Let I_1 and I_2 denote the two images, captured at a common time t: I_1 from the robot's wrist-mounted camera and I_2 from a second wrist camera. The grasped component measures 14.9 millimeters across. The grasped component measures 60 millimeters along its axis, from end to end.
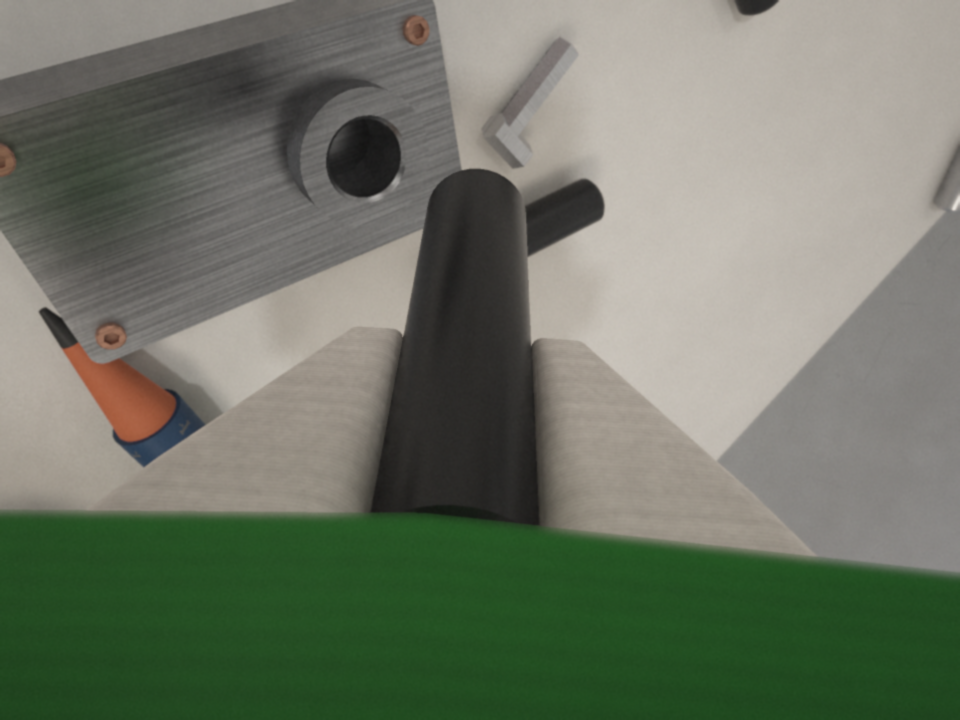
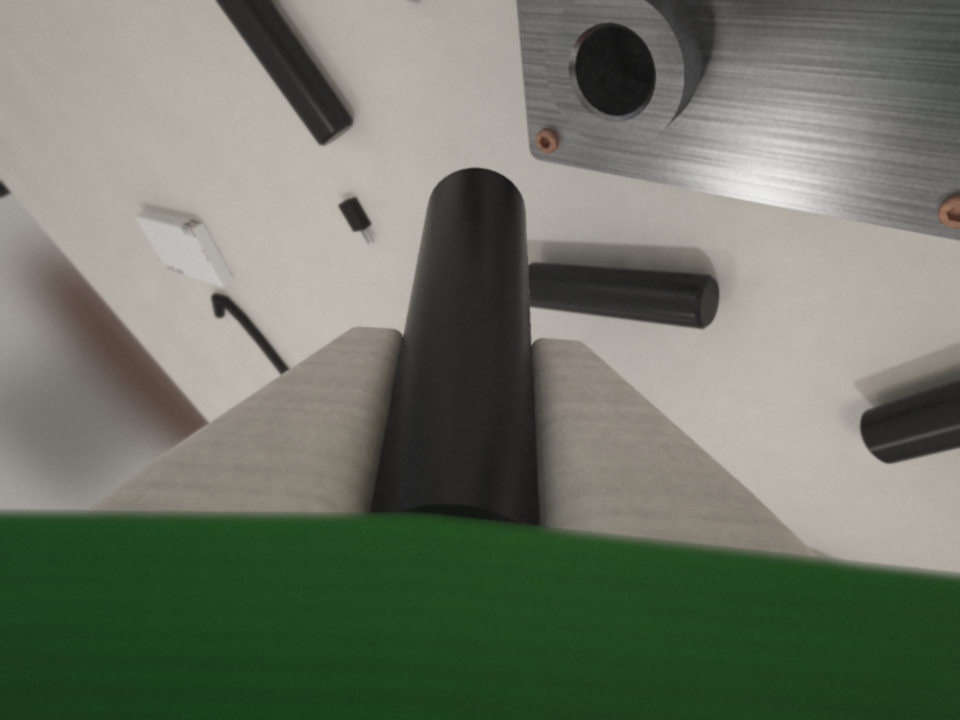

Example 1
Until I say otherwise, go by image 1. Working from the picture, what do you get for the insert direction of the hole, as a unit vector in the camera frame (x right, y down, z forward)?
[-0.53, -0.50, 0.69]

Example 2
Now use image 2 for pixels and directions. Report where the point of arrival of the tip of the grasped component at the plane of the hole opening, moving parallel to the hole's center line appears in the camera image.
[610, 99]

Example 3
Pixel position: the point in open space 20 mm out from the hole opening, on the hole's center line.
[553, 119]

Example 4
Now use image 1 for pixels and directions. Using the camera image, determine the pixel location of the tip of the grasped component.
[476, 211]

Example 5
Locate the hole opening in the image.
[367, 160]

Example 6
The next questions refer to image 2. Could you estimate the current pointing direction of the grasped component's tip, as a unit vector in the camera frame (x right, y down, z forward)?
[0.03, -0.67, 0.74]

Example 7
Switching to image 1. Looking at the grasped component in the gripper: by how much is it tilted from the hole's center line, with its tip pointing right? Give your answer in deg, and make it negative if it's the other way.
34

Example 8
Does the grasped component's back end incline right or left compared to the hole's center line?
left

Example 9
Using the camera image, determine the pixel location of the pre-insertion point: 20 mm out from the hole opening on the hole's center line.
[413, 191]

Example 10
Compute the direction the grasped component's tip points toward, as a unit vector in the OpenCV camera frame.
[0.03, -0.67, 0.74]

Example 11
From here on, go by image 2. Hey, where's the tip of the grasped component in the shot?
[476, 210]

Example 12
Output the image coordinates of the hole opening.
[610, 74]

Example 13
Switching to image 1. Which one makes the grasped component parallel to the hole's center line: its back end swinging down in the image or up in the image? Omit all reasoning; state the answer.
up

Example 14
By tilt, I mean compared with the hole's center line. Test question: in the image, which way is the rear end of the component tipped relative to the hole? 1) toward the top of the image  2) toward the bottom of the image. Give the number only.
2

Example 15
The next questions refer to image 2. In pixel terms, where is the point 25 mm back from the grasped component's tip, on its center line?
[469, 311]

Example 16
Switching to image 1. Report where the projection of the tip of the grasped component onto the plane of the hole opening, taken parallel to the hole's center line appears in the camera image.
[362, 138]

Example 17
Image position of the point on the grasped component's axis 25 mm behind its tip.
[469, 312]

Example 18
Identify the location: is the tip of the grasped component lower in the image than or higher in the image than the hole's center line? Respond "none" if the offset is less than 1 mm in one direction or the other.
higher
